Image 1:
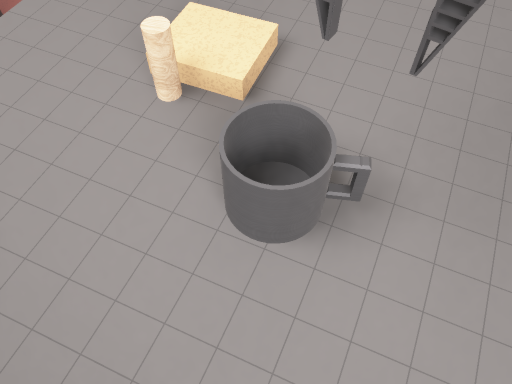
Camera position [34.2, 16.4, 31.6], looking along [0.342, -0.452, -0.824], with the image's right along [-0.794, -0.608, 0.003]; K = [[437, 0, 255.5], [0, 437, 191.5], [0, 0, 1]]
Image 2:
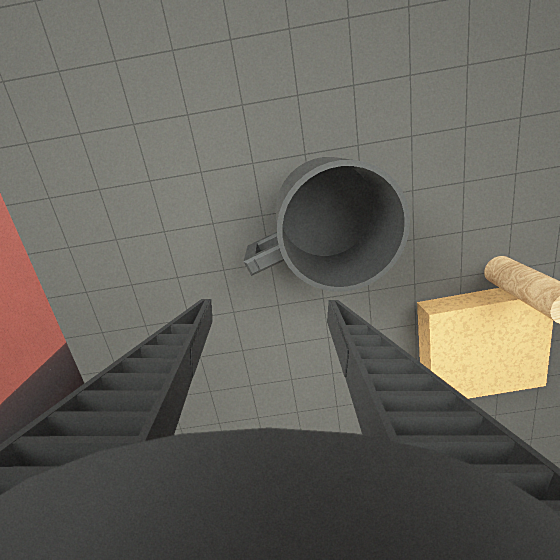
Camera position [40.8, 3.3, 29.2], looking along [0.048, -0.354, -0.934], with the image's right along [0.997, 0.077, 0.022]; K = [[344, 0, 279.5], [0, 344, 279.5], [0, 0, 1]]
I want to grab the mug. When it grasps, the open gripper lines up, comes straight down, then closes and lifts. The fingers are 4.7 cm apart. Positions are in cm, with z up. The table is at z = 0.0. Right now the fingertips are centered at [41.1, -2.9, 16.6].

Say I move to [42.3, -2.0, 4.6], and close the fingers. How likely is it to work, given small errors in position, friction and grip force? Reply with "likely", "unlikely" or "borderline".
likely

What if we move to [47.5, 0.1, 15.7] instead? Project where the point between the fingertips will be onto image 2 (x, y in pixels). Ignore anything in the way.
[430, 244]

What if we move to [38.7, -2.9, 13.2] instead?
[221, 277]
